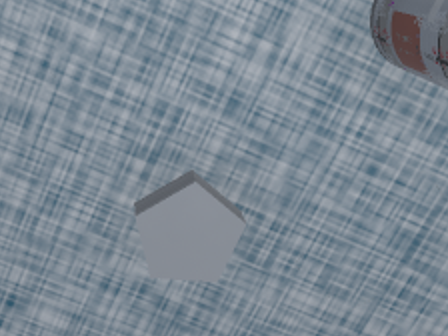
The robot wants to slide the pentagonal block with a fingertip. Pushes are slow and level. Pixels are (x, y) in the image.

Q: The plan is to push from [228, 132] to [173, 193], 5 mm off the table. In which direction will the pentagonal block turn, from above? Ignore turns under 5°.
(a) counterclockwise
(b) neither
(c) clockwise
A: a
